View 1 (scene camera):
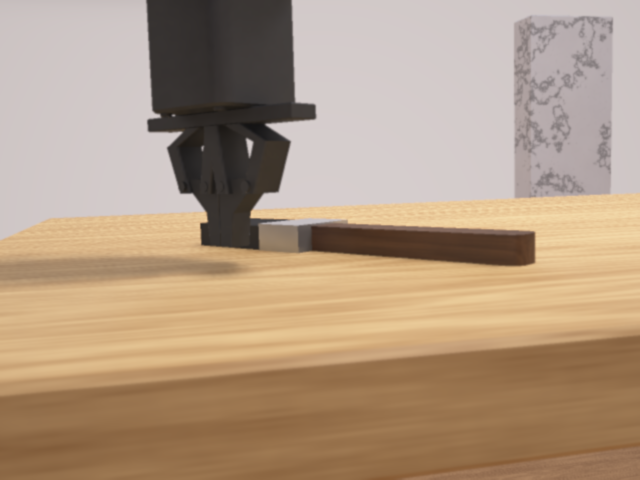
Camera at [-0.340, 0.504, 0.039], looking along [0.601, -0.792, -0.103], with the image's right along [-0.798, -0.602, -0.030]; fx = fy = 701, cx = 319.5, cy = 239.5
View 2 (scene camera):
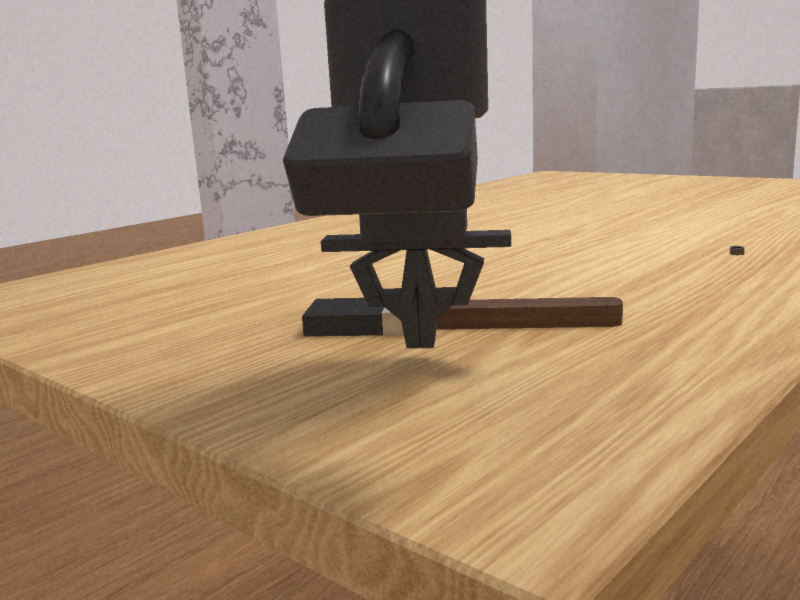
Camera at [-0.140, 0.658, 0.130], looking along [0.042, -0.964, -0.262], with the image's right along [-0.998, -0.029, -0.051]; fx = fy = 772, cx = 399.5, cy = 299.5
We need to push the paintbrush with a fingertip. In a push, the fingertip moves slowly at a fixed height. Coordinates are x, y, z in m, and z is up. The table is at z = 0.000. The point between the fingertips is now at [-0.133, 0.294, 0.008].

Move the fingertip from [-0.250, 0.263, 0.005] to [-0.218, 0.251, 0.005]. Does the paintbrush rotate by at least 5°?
No
